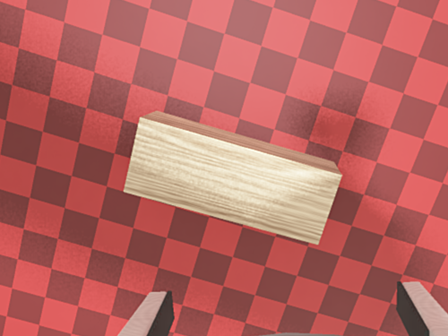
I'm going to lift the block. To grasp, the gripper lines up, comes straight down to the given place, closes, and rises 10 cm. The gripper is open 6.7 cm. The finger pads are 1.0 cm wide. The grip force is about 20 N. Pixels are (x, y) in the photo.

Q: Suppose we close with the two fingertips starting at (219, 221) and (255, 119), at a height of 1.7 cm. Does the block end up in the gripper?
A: Yes.
